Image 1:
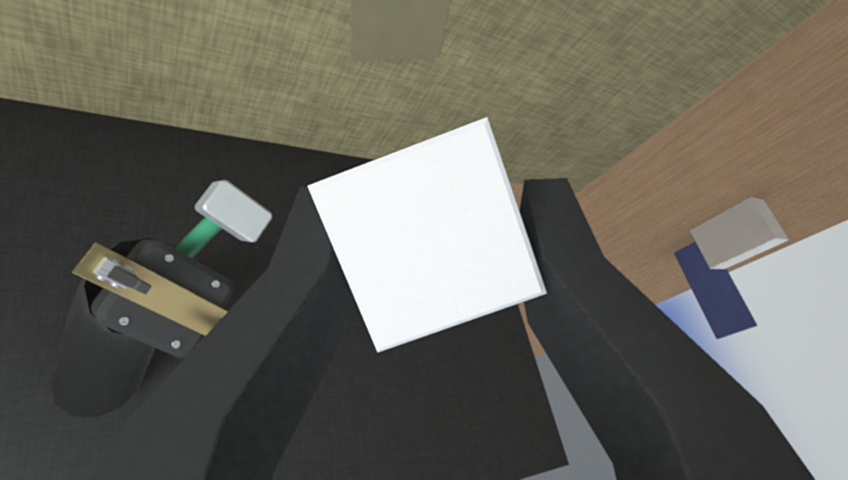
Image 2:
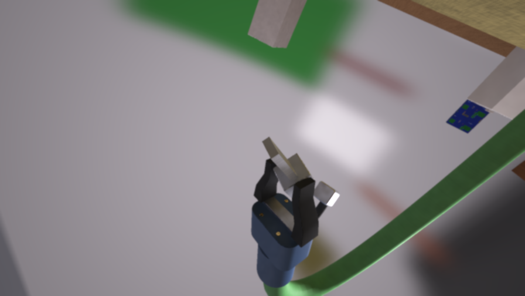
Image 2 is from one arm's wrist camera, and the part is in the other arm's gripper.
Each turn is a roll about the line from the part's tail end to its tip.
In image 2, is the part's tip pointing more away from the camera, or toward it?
Toward
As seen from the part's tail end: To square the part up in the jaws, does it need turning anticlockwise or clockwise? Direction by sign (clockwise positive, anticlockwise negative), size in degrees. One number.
18
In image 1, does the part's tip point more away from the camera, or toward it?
Away
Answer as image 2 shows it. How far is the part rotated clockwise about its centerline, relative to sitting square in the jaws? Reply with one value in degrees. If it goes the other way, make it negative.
18
